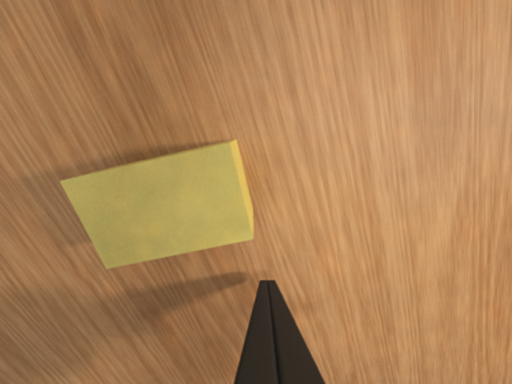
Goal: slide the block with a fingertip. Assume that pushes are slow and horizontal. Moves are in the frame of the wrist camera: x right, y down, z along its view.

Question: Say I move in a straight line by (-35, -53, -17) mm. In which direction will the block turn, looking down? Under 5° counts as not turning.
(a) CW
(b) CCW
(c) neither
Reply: b

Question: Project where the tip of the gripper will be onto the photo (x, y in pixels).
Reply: (211, 209)

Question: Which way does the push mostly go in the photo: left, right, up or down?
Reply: up

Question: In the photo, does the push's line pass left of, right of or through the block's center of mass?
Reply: Right of it

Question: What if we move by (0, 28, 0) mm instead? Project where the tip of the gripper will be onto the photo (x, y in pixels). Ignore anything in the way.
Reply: (267, 324)

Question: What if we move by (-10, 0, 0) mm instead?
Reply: (253, 283)

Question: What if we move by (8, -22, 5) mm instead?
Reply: (277, 250)
